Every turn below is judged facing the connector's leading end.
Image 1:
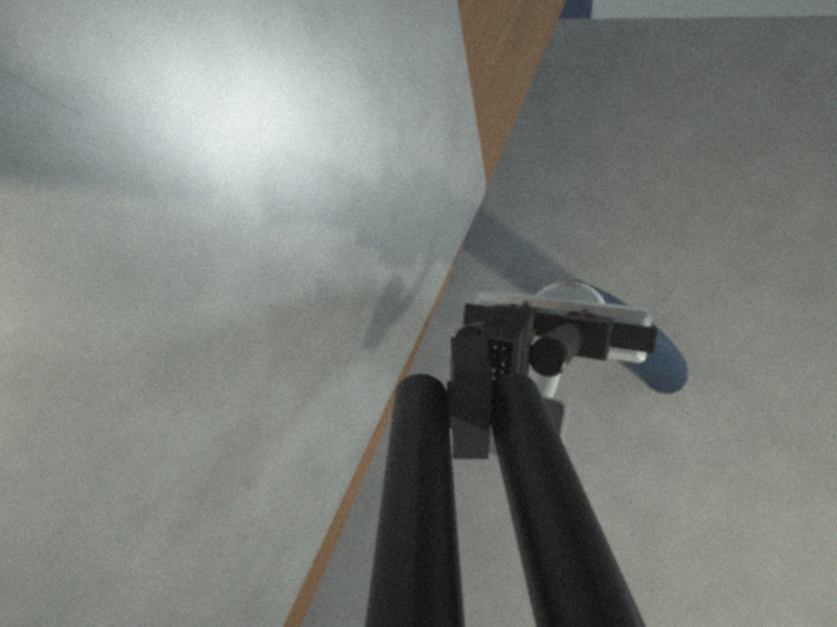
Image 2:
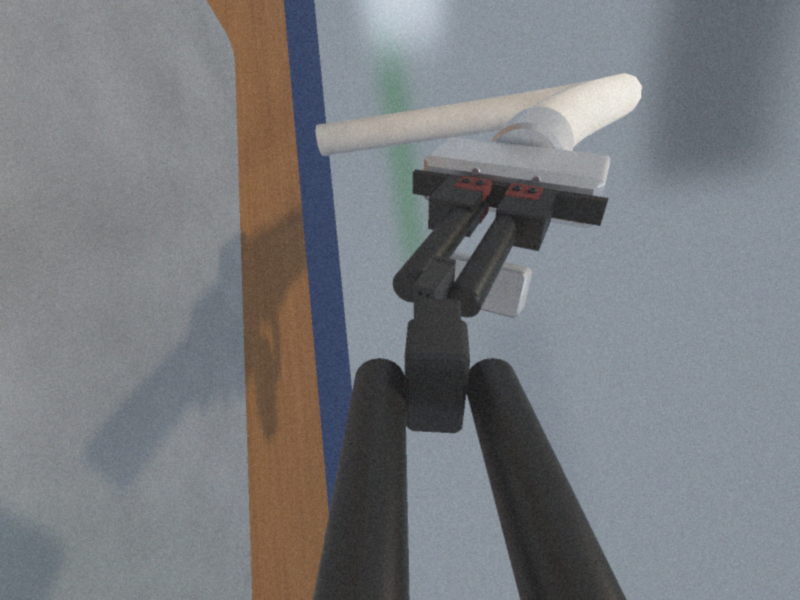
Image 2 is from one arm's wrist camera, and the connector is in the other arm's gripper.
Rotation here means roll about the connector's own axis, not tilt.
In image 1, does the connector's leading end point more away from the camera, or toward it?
away

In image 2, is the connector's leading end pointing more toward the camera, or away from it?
toward
